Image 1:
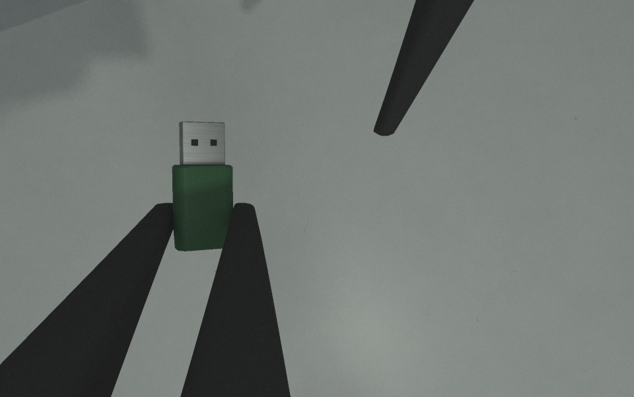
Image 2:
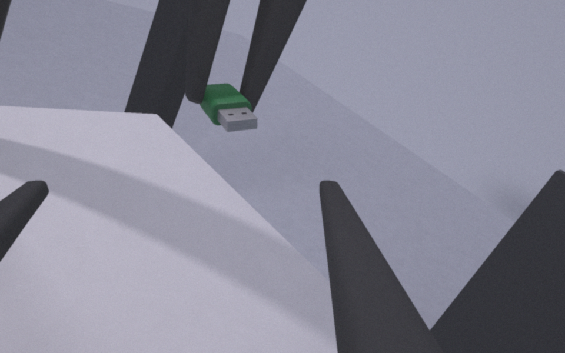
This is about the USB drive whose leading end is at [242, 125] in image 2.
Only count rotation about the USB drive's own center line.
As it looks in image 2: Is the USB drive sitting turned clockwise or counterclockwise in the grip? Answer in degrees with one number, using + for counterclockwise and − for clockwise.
26
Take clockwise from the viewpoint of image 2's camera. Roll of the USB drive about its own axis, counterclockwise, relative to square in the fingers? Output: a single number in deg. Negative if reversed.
26
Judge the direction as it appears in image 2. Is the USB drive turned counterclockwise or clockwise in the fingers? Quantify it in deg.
26° counterclockwise
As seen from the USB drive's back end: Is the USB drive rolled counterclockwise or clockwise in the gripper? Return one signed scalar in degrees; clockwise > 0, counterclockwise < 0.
26
